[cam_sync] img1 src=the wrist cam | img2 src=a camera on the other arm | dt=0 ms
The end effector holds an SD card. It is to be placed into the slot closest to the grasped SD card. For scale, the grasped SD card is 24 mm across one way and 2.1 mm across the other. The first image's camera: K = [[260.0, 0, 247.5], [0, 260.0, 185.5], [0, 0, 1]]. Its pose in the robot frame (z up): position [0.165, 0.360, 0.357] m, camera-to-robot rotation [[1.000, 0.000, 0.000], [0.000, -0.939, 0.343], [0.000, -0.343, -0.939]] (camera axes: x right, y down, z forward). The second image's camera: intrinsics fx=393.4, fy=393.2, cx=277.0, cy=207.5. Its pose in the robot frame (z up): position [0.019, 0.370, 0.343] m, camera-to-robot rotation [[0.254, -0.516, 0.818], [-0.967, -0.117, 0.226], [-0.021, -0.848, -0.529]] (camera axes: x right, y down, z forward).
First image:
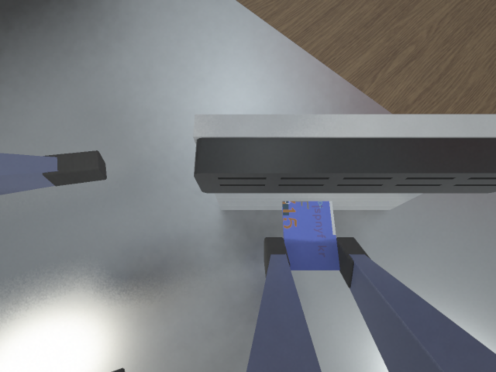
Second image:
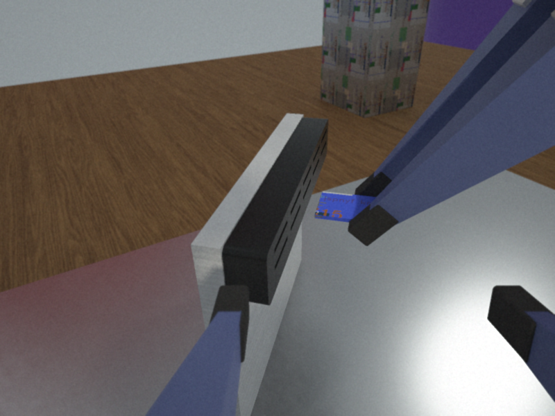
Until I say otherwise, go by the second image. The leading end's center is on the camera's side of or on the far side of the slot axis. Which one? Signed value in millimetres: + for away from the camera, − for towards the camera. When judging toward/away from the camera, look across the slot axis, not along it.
0.0

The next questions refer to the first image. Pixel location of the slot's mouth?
(304, 178)

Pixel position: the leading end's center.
(306, 201)

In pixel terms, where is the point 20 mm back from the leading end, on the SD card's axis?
(310, 243)

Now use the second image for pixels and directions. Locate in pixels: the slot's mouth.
(295, 201)

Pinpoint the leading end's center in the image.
(318, 204)

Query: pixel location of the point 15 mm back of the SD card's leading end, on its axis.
(347, 207)

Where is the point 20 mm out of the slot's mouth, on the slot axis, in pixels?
(333, 205)

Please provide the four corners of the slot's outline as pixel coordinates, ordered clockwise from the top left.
(300, 188), (300, 192), (290, 215), (290, 211)

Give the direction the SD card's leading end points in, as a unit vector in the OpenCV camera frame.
[-0.97, -0.12, 0.23]

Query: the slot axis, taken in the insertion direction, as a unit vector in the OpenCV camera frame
[-0.97, -0.12, 0.23]

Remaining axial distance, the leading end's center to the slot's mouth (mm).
12.1 mm

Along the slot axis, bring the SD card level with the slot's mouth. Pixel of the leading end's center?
(295, 201)

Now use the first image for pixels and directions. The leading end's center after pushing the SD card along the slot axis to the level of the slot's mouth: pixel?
(304, 178)

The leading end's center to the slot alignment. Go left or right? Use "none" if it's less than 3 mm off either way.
none

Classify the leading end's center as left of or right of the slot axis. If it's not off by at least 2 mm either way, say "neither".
neither
